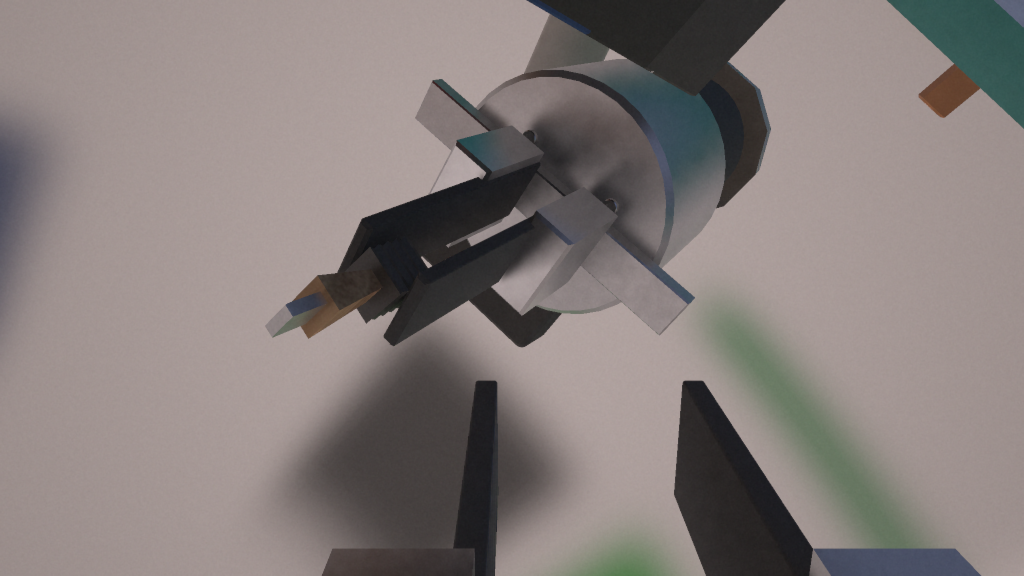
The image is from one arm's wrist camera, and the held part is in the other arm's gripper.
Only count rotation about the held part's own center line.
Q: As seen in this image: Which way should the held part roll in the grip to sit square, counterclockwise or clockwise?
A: Counterclockwise

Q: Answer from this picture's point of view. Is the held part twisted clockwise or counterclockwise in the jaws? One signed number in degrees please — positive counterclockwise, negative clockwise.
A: -15
